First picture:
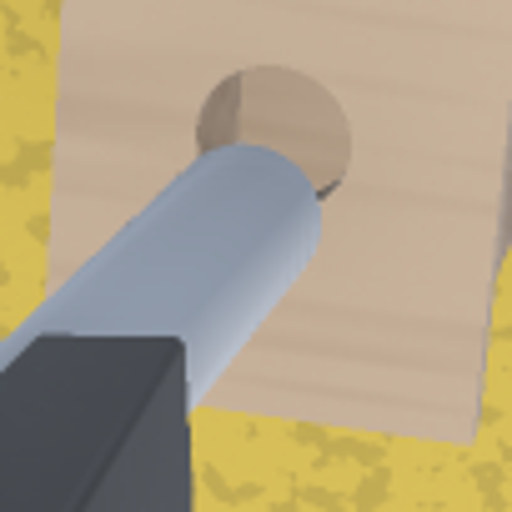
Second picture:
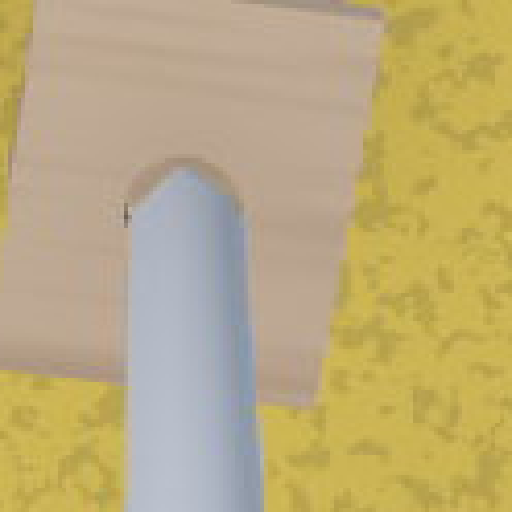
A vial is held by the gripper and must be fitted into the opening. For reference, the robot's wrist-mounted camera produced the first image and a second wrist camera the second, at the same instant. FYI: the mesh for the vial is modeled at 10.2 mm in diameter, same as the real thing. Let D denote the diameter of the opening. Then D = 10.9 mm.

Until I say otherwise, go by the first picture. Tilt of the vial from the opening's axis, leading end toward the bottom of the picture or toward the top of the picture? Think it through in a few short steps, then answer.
Leading end at (275, 185)
30 mm back along its center line: (168, 302)
If it were straight, that would be at (171, 352)
The difference has a component of 49.0 px toward the top of the picture
At about 15.32 px/mm, that's 49.0 / 15.32 = 3.2 mm
Its tail end leans asin(3.2 / 30) = 6° that way, so its leading end points toward the bottom of the picture
Final answer: down

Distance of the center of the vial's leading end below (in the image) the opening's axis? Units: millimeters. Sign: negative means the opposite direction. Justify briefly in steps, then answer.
Leading end at (275, 185), opening at (274, 139)
Gap along the axis ≈ 0.3 mm
Pushed straight in, it lands at (276, 184)
Its miss has a component of 44.5 px toward the bottom of the picture
Scale that way ≈ 13.56 px/mm
Offset = 44.5 / 13.56 = 3.3 mm
Final answer: 3.3
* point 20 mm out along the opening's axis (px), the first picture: (207, 242)
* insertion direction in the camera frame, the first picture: [0.02, -0.36, 0.93]
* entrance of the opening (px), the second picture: (182, 210)
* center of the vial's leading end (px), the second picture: (183, 179)
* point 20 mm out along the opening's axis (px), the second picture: (187, 313)
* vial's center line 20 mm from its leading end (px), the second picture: (187, 302)
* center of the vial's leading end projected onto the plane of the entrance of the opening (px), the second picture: (183, 178)

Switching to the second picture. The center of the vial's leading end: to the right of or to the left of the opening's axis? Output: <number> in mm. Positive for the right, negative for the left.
0.2

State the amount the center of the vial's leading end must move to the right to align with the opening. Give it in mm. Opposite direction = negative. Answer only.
-0.2
